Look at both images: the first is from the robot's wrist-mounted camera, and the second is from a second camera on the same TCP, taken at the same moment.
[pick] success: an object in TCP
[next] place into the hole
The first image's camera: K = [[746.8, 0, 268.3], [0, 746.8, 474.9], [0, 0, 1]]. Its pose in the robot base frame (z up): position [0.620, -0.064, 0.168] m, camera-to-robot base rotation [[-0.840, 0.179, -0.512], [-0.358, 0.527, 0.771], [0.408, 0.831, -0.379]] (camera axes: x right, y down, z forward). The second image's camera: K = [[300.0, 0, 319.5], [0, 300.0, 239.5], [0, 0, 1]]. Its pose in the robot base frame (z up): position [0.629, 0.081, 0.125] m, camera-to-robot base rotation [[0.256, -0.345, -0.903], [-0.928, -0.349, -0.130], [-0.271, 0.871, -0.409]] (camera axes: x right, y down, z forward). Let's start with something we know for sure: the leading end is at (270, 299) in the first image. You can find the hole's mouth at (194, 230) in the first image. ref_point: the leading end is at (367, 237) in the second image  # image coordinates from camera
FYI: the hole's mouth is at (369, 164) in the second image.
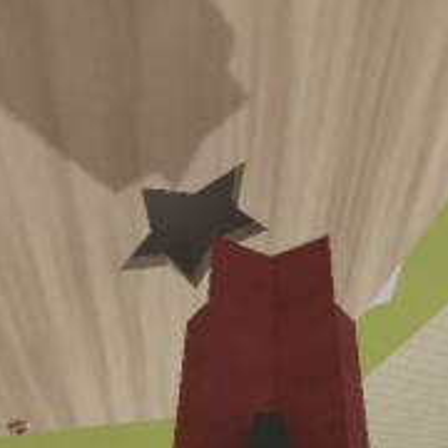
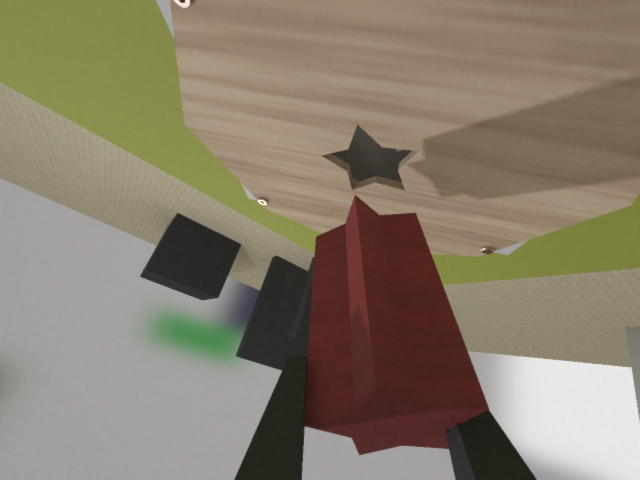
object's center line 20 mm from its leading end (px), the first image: (271, 357)
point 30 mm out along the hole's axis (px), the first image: (241, 320)
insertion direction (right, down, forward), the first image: [-0.41, -0.83, 0.38]
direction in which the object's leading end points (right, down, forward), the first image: [0.00, -0.77, 0.64]
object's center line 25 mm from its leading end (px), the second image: (374, 283)
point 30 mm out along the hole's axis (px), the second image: (354, 223)
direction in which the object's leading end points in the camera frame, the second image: [0.03, -0.64, 0.77]
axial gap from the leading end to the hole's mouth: 31 mm
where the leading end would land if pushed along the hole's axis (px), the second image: (381, 176)
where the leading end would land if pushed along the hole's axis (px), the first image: (219, 205)
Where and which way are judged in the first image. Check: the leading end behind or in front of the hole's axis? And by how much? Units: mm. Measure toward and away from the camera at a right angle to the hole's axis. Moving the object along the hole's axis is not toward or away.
in front, 3 mm
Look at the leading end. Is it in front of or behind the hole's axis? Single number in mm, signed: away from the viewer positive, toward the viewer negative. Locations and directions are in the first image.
-3
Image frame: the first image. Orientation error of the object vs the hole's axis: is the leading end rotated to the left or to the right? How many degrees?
right, 18°
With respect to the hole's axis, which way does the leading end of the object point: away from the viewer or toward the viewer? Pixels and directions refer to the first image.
away
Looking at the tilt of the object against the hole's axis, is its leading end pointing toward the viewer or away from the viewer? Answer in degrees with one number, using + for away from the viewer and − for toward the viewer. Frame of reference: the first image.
23
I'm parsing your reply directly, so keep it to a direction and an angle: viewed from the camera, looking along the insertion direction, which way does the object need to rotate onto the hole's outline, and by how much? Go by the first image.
clockwise 2°
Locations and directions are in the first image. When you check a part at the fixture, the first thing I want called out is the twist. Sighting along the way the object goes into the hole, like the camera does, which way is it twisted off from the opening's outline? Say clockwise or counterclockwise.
counterclockwise
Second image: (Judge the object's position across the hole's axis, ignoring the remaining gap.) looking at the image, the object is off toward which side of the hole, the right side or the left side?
the right side
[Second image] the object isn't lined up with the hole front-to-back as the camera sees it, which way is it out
back, away from the camera
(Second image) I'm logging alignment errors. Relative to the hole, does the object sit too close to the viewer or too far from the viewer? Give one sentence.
It sits too far from the viewer.
